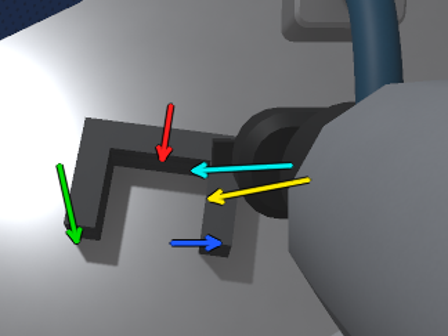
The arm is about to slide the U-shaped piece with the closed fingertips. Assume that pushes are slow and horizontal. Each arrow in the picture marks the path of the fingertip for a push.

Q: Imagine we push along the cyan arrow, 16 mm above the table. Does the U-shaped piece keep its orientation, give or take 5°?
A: Yes
